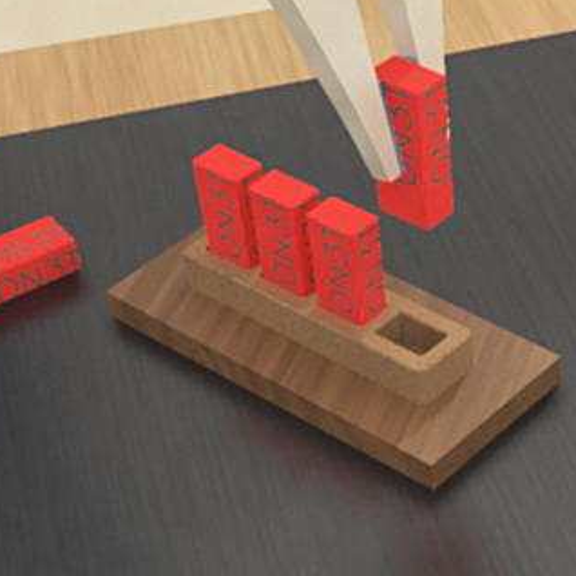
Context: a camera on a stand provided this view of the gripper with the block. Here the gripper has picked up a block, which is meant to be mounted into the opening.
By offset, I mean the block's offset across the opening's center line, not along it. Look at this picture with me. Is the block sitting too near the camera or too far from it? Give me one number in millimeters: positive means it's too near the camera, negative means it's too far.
-3.9 mm
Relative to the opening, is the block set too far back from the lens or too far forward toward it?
Too far back from the lens, 3.9 mm.
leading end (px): [416, 210]
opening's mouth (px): [410, 333]
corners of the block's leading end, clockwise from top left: [378, 208], [405, 189], [454, 211], [427, 231]
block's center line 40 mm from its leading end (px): [407, 93]
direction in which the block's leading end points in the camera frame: [0.03, 0.67, 0.74]
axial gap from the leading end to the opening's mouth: 44.1 mm
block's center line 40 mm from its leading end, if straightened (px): [407, 93]
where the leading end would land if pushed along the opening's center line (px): [425, 324]
